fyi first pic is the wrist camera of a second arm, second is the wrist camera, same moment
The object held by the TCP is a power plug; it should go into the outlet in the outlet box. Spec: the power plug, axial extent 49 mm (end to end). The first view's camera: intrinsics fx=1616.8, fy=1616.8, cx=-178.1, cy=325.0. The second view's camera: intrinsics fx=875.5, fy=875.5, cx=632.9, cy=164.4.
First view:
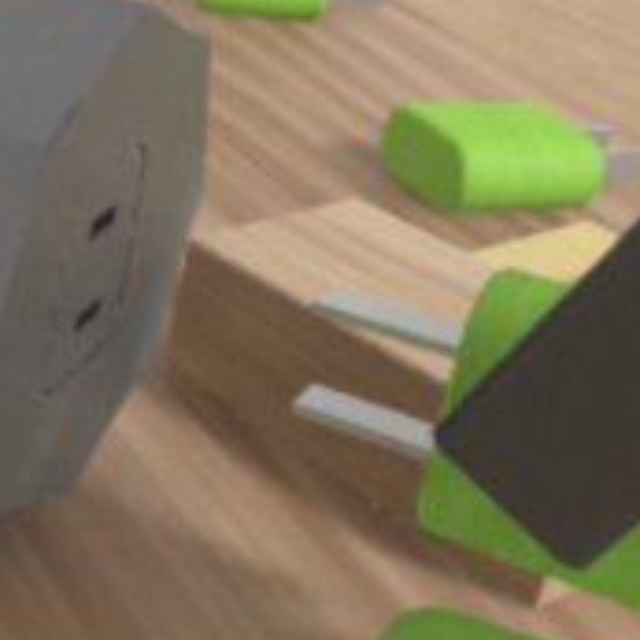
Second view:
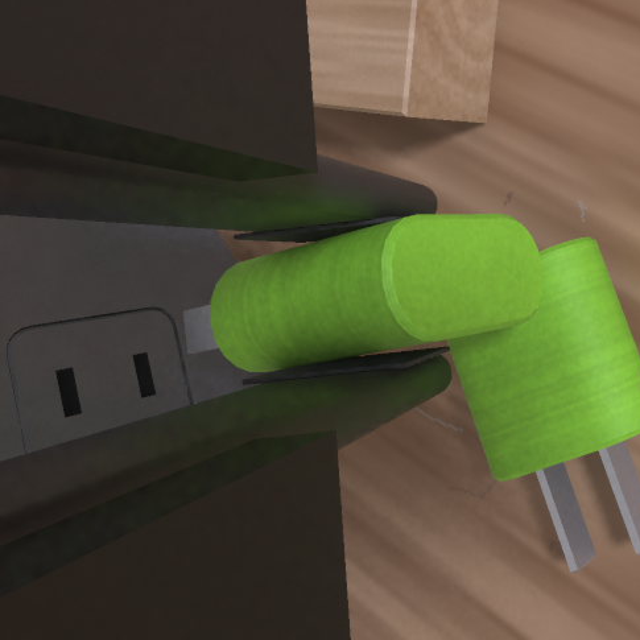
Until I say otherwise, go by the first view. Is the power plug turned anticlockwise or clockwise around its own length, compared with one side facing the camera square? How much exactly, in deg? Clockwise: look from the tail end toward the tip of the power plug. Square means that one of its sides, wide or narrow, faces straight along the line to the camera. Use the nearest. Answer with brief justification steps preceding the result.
Across its tip, its midline runs from (298, 402) to (323, 293)
Square to the camera, that would run from (290, 406) to (331, 291)
So it's rolled about 24° anticlockwise
Final answer: Anticlockwise, 24°
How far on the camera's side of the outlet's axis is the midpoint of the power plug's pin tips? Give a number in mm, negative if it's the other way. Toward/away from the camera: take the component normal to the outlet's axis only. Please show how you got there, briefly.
The first view: tip at (310, 348), outlet at (95, 269)
The second view: tip at (226, 327), outlet at (108, 383)
Let g be the gap along the axis, d the offset away from the first view's camera, and s the offset downward in the first view
s ≈ 1.1 mm
In the first view it looks 26.4 mm out along the axis: 0.95 g + 0.31 d = 26.4
In the second view it looks -1.9 mm across the axis (down is positive): -0.83 d + 0.56 s = -1.9
Solving: g = 26.8 mm, d = 3.0 mm
Final answer: -3.0
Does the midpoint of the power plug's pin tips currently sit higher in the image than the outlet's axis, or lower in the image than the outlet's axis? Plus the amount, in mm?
Lower, 1.1 mm
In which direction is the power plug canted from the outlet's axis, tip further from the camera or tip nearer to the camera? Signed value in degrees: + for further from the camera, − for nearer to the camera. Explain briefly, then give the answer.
If it were straight, the power plug would be seen about 80° from end-on
It's seen about 74° from end-on
Its tail end leans 80 - 74 = 6° nearer to the camera, so its tip points further from the camera
Final answer: 6
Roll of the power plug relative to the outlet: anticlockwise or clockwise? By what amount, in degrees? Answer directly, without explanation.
Clockwise, 3°
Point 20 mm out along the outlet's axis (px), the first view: (252, 320)
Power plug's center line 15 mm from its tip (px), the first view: (438, 391)
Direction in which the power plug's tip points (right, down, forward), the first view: [-0.78, -0.31, 0.54]
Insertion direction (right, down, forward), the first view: [-0.84, -0.31, 0.45]
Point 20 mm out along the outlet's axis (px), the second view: (187, 354)
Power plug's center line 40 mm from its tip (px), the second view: (422, 283)
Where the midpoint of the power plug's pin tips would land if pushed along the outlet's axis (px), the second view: (118, 367)
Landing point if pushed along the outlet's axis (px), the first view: (99, 280)
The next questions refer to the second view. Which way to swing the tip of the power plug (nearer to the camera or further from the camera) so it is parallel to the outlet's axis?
Nearer
